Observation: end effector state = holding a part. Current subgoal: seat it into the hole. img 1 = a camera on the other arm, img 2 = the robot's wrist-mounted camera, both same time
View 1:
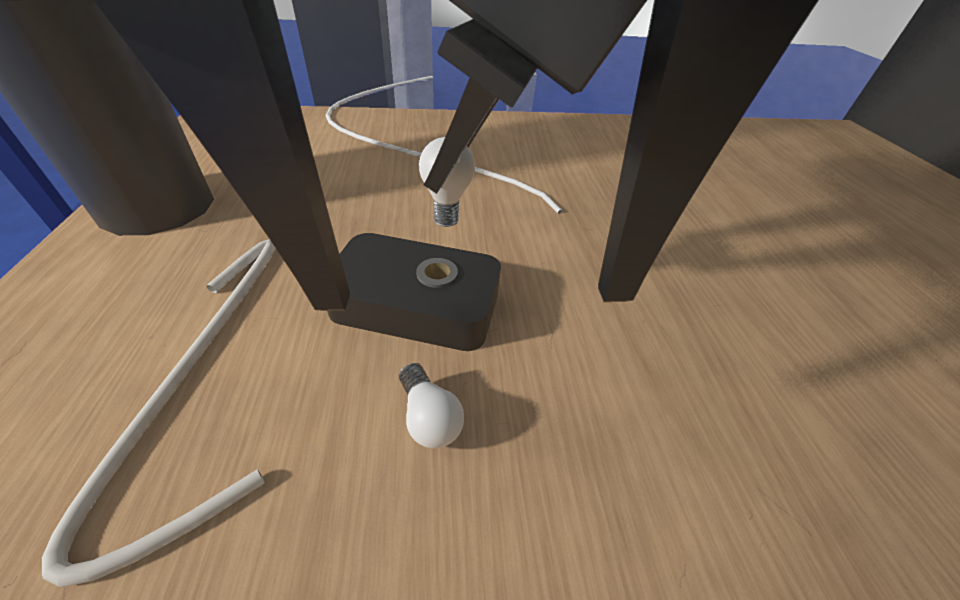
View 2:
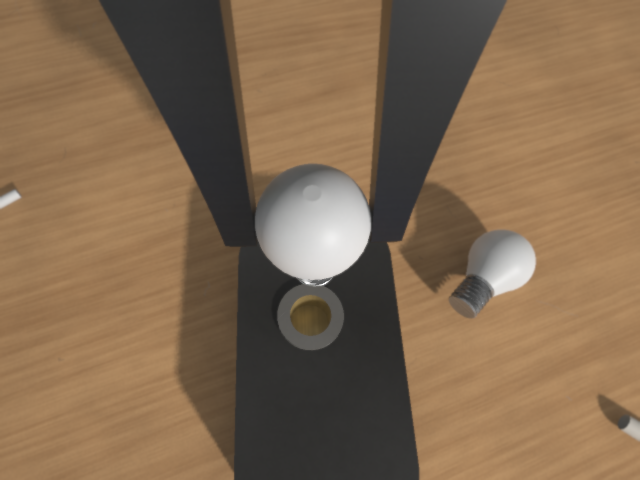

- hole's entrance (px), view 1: [437, 270]
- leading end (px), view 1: [446, 220]
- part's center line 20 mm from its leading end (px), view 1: [447, 181]
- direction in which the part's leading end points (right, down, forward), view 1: [-0.07, 0.75, 0.66]
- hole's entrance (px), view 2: [310, 315]
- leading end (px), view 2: [314, 266]
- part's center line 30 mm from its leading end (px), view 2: [312, 214]
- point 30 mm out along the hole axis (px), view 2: [316, 286]
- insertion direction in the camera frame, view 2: [-0.07, 0.41, 0.91]
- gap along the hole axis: 32 mm
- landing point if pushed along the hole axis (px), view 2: [309, 300]
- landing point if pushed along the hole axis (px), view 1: [446, 272]
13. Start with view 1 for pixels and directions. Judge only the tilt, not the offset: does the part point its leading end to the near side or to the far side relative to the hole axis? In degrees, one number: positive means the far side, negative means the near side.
-4
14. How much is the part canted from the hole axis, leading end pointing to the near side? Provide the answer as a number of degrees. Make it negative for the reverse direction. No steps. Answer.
4
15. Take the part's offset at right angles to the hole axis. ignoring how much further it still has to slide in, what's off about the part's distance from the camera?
it's too close
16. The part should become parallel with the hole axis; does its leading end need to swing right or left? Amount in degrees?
right, 1°
